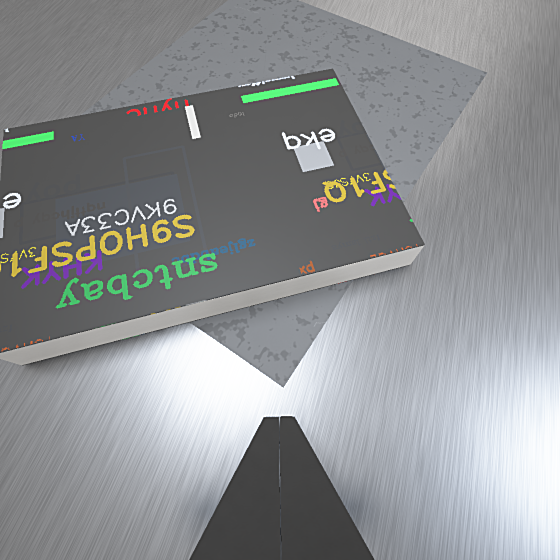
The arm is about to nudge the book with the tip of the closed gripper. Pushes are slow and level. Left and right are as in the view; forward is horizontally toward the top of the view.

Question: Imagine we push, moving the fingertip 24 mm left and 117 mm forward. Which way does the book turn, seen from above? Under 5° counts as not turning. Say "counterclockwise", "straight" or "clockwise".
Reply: counterclockwise

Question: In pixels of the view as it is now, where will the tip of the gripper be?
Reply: (235, 193)

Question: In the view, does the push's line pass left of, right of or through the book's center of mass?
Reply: Right of it
